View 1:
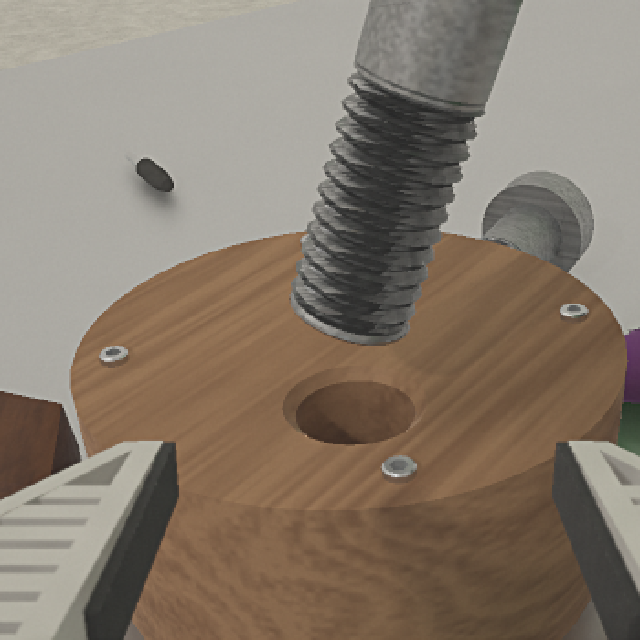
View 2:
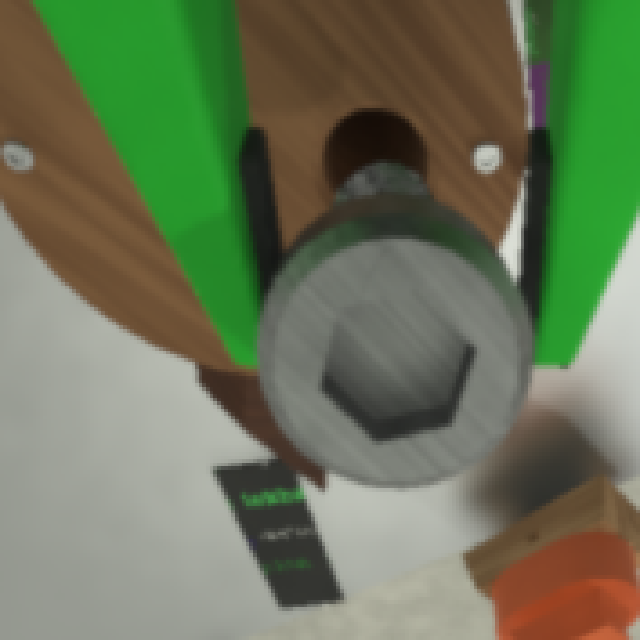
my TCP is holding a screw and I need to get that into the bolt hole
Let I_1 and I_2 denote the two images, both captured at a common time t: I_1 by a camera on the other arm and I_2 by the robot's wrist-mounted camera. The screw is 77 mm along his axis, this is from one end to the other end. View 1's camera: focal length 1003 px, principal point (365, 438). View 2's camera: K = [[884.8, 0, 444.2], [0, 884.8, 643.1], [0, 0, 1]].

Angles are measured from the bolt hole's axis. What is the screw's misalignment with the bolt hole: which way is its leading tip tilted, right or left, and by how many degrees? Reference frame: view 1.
Left, 19 degrees
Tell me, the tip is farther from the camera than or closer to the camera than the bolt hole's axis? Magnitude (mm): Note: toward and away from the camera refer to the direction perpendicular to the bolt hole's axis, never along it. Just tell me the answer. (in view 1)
closer, 1.8 mm
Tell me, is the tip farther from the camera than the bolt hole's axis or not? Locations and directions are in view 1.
no
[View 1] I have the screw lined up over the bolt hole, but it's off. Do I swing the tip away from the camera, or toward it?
Away from the camera.
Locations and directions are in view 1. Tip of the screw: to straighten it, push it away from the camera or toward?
Away
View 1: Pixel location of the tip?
(347, 316)
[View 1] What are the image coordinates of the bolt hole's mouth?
(355, 402)
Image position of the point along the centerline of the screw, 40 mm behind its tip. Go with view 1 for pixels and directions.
(427, 61)
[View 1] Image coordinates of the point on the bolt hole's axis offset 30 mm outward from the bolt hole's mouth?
(346, 237)
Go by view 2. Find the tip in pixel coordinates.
(385, 224)
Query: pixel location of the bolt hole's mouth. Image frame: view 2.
(375, 169)
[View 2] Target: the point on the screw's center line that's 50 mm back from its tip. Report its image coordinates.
(392, 302)
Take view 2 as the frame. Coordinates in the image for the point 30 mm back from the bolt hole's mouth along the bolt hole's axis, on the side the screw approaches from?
(376, 259)
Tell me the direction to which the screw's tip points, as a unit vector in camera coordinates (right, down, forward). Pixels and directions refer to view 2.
[-0.07, -0.59, 0.80]
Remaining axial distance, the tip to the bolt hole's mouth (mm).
17.6 mm
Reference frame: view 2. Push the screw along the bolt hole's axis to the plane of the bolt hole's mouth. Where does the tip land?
(385, 173)
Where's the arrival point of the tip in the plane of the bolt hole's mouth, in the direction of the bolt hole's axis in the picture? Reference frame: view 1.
(352, 409)
